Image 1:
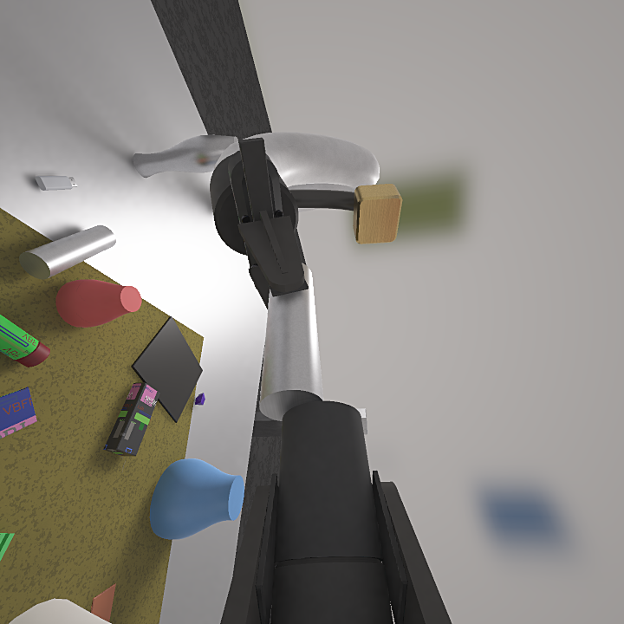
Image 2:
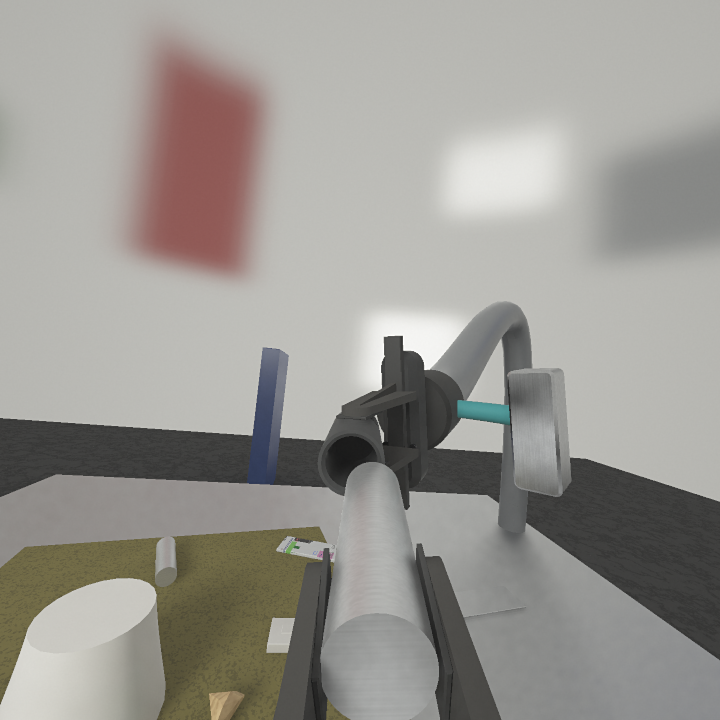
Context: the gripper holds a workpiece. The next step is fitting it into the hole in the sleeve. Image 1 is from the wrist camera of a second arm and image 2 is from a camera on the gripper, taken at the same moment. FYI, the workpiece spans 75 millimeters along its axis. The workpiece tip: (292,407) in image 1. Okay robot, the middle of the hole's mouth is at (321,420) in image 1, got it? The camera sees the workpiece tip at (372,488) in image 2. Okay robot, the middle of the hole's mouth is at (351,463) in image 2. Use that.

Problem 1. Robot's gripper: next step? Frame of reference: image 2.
Shift the workpiece 9.2 mm left and 9.6 mm towards the camera. Then push it straight in.

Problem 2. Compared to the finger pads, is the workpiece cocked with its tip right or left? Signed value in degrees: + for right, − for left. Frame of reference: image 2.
2
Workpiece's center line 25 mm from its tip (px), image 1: (291,350)
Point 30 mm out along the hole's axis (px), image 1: (318,354)
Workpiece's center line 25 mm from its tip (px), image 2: (373,521)
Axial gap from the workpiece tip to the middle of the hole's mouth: 1.2 mm
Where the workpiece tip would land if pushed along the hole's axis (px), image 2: (372,486)
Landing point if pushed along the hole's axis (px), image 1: (291,410)

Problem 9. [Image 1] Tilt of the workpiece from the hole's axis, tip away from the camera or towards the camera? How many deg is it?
0°

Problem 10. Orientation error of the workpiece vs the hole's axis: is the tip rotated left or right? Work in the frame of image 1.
Right
